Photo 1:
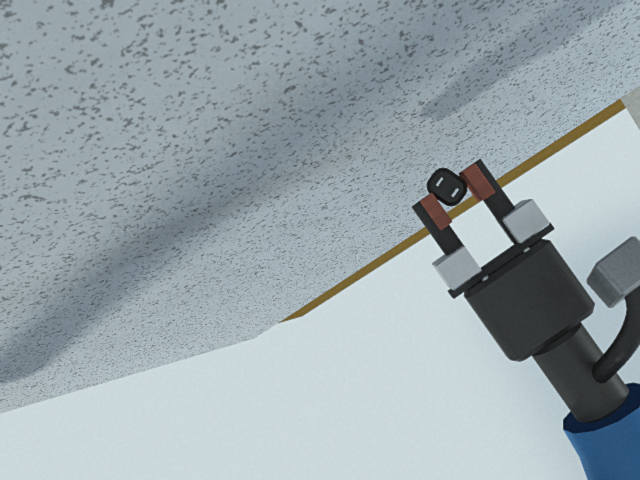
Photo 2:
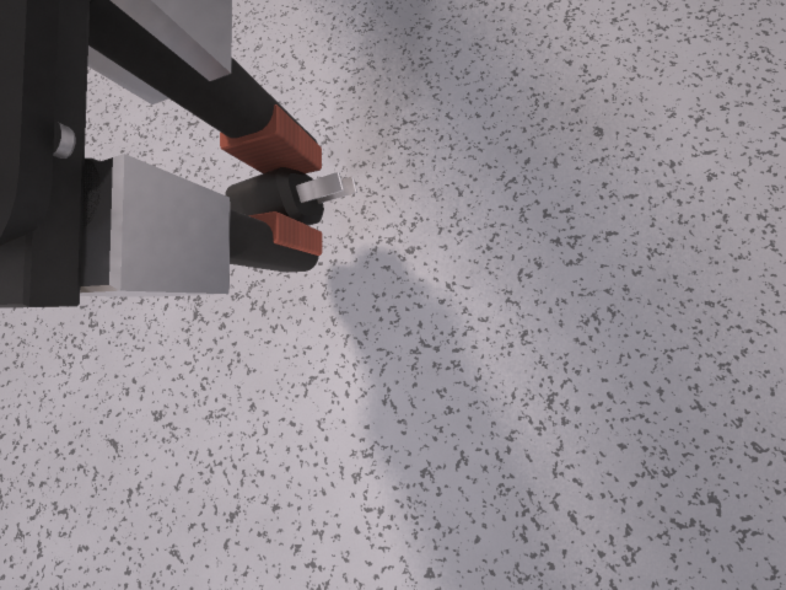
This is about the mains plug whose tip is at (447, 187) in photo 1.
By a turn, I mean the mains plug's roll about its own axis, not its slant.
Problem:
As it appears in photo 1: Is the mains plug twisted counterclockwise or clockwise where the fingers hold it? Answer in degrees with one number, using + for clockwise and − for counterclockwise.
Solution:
-19
